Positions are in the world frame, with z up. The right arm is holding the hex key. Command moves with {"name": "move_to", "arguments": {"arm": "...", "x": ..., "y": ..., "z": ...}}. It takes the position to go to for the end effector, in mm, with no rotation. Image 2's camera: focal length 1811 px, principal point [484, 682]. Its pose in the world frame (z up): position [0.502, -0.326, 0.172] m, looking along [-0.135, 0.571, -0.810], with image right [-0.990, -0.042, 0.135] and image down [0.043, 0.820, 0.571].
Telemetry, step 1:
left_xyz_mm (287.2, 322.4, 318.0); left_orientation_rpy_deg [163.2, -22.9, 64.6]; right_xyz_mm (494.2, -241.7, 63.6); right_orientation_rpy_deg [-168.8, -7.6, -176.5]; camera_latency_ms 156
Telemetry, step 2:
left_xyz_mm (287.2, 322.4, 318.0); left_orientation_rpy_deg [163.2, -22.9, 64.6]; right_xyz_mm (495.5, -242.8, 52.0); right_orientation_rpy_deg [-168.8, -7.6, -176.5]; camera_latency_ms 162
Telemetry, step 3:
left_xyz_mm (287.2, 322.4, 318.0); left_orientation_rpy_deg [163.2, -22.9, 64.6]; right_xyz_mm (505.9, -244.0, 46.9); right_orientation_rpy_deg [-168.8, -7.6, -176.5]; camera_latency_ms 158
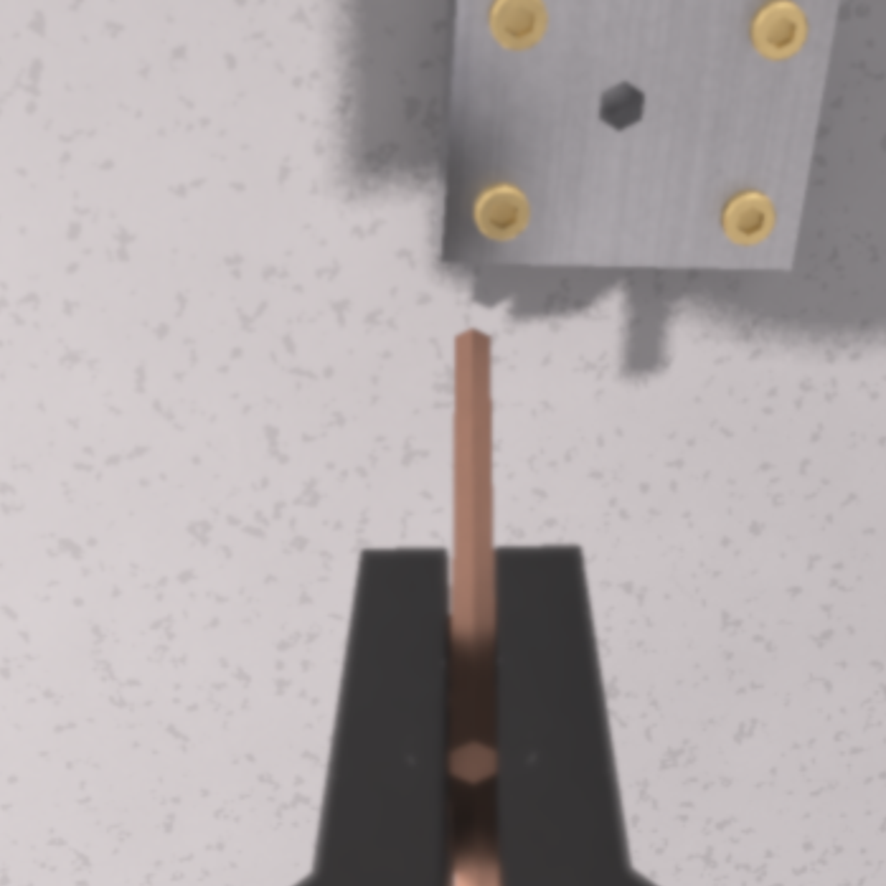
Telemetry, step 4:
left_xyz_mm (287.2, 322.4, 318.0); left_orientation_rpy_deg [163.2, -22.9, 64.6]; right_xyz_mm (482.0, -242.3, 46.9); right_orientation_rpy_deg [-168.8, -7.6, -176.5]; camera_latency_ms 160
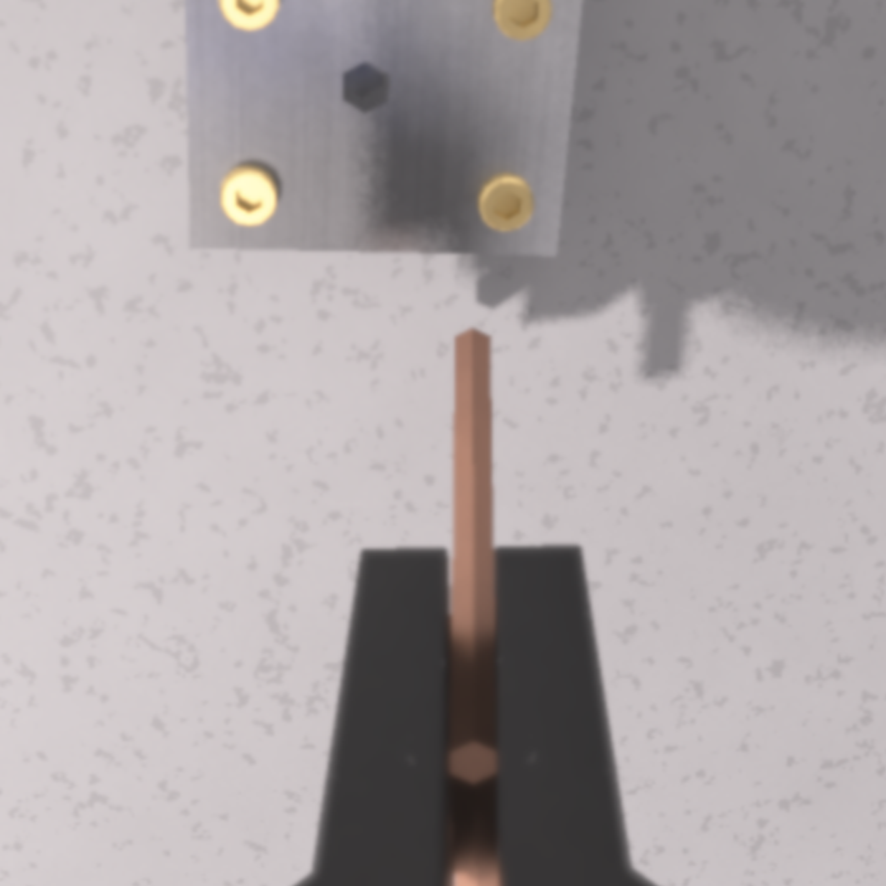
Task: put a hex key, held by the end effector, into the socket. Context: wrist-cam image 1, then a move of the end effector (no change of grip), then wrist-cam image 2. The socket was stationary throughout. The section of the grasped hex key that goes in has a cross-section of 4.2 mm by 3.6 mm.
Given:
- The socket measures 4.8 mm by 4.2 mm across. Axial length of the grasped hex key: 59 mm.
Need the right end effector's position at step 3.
(505.9, -244.0, 46.9)
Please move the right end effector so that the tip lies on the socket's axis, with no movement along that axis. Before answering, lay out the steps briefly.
Now at (482.0, -242.3, 46.9)
Move by (10.7, -25.1, 0.0)
x: 482.0 + 10.7 = 492.7
y: -242.3 - 25.1 = -267.4
z: 46.9 + 0.0 = 46.9
Answer: {"name": "move_to", "arguments": {"arm": "right", "x": 492.7, "y": -267.4, "z": 46.9}}
